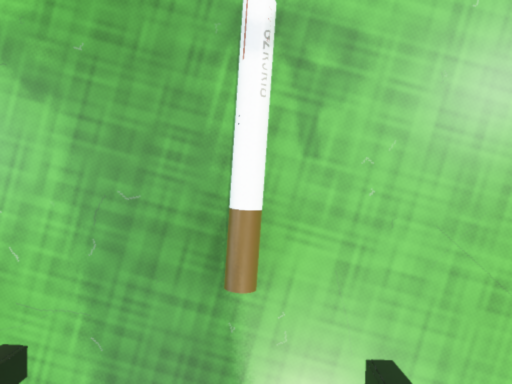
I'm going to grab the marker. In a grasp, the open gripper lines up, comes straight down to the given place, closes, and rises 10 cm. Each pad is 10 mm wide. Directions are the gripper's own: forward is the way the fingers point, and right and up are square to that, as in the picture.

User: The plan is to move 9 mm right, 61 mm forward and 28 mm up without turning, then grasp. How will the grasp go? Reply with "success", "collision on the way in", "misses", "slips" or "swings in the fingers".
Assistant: misses
